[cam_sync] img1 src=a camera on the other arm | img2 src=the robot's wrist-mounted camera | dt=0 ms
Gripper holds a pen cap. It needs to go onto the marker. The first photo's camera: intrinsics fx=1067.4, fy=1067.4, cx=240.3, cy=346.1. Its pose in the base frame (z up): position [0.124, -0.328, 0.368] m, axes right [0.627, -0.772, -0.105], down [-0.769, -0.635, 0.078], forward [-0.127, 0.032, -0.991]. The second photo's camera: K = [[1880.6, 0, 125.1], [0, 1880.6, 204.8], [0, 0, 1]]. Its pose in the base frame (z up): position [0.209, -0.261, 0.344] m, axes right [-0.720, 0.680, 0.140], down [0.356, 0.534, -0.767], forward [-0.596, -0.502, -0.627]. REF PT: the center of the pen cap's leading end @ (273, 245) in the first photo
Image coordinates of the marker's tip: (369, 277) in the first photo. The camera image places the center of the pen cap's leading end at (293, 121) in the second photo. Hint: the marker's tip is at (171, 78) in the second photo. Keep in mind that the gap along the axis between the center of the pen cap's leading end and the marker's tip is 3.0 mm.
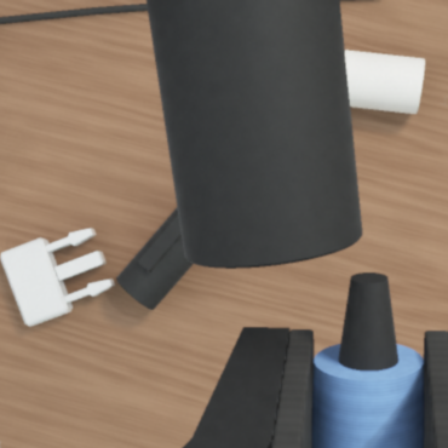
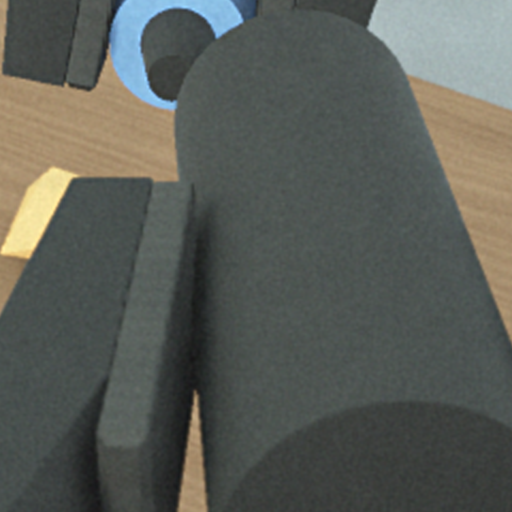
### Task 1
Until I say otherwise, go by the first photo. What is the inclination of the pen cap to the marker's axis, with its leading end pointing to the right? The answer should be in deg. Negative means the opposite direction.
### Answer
6

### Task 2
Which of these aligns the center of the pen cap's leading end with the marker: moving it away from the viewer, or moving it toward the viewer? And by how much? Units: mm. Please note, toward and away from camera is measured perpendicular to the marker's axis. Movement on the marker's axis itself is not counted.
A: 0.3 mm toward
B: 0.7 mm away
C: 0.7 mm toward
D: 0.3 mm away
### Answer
C

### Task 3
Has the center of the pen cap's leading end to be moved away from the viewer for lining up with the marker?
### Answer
no

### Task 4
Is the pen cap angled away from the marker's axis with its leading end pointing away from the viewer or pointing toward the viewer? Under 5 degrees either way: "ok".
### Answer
ok
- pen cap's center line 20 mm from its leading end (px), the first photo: (245, 24)
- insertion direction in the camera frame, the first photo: [0.03, 0.93, 0.35]
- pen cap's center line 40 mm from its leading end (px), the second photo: (366, 432)
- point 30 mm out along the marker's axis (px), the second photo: (140, 243)
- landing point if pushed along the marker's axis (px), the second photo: (293, 107)
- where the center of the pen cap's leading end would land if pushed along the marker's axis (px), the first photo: (274, 276)
